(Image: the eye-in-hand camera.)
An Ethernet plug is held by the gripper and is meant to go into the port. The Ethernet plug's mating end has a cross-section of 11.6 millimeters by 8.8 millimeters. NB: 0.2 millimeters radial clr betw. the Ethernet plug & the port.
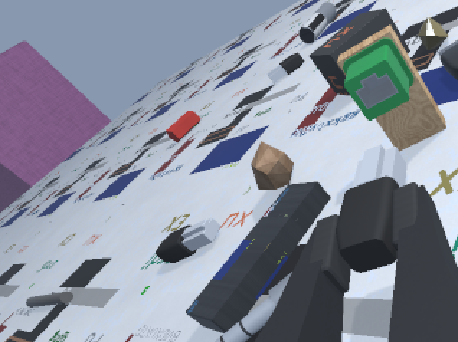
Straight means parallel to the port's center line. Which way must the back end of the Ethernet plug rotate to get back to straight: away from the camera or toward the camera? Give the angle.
Toward the camera, 4°

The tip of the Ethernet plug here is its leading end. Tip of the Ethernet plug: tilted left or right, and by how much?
Right by 3°

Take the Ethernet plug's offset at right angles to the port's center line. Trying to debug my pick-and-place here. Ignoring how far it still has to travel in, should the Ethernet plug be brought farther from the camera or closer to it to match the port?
Closer

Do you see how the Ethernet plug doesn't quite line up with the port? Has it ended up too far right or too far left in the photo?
It's ended up too far right.

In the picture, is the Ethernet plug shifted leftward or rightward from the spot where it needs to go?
It's shifted rightward.
